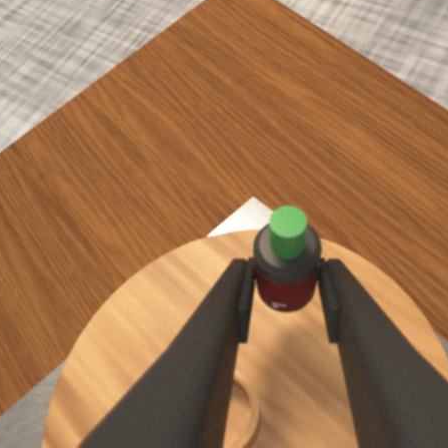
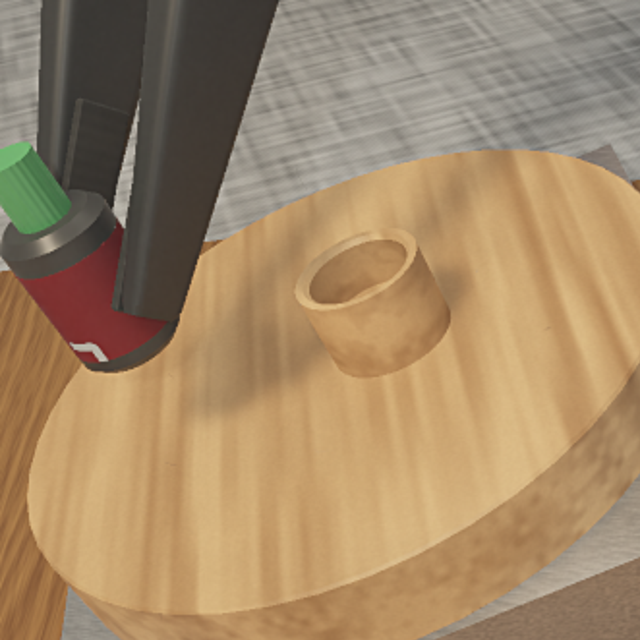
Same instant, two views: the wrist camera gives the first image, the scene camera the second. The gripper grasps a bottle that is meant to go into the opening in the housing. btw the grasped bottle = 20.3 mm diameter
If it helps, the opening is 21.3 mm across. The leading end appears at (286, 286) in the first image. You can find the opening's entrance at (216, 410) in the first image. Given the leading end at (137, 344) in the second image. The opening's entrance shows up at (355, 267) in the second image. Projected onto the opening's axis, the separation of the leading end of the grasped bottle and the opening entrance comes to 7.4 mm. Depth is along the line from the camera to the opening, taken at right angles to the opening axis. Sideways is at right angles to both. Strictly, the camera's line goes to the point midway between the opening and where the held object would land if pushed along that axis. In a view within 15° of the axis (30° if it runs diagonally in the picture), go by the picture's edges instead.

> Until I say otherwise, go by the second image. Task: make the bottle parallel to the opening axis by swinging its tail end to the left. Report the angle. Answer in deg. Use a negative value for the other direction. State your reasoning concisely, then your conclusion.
Leading end at (137, 344)
30 mm back along its center line: (44, 216)
If it were straight, that would be at (44, 216)
The difference has a component of 0.0 px to the left
At about 5.87 px/mm, that's 0.0 / 5.87 = 0.0 mm
Its tail end leans asin(0.0 / 30) = 0° that way
Answer: 0
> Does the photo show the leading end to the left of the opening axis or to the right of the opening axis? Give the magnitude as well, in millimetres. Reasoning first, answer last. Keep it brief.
Leading end at (137, 344), opening at (355, 267)
Gap along the axis ≈ 7.4 mm
Pushed straight in, it lands at (157, 373)
Its miss has a component of 223.9 px to the left
Scale that way ≈ 5.13 px/mm
Offset = 223.9 / 5.13 = 43.6 mm
Answer: 43.6 mm left
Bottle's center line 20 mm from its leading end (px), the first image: (287, 259)
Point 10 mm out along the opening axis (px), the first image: (212, 403)
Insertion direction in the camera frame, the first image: [-0.01, 0.57, 0.82]
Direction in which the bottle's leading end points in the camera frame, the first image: [-0.01, 0.57, 0.82]
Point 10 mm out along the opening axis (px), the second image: (333, 227)
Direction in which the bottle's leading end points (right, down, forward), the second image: [0.30, 0.69, 0.66]
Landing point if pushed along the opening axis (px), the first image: (285, 295)
